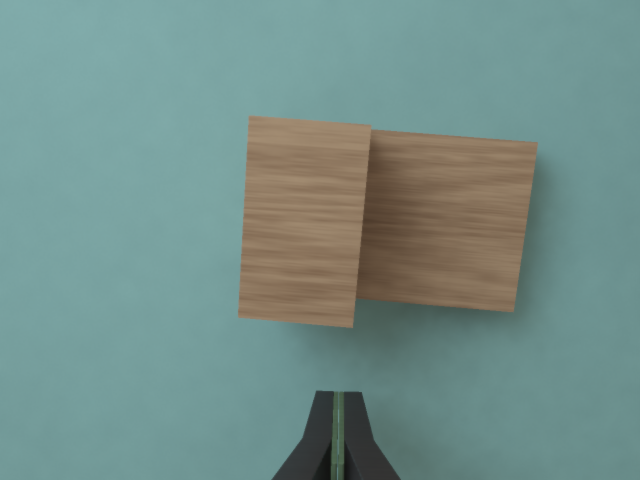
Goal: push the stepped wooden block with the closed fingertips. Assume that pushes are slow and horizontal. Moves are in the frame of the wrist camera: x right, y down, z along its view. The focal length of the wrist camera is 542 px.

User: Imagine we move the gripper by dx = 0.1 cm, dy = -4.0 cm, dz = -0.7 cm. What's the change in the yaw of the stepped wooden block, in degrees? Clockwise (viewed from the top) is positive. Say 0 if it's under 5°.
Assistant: 0

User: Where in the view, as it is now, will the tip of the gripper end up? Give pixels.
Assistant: [344, 267]
